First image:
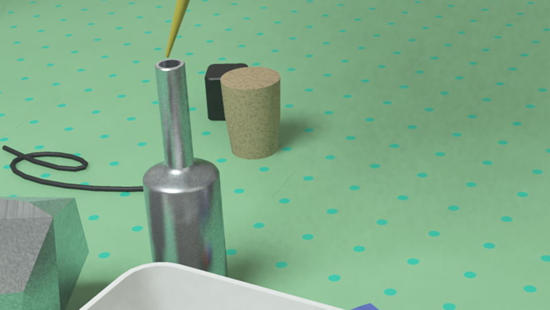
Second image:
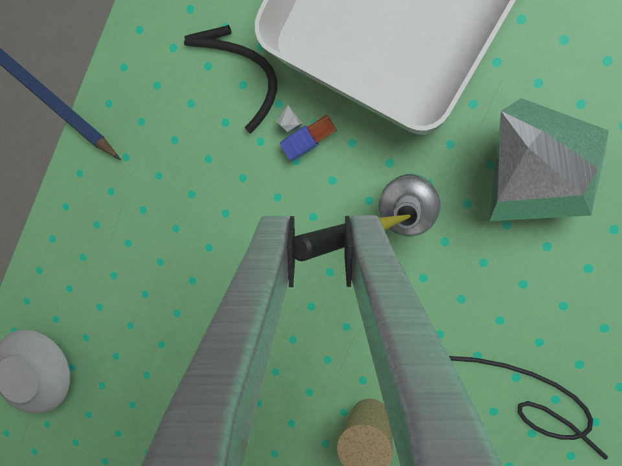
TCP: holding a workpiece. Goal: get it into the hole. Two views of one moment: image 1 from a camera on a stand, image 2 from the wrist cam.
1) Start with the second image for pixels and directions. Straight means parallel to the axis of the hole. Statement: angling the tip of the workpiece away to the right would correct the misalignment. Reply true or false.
false

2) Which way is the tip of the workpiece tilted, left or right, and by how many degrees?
Right, 20.4 degrees

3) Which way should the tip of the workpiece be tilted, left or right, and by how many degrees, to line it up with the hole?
Left, 20.4 degrees

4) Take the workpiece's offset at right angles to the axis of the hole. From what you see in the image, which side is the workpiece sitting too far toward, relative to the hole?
The right

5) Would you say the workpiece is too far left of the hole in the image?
No

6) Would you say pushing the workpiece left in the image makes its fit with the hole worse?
No
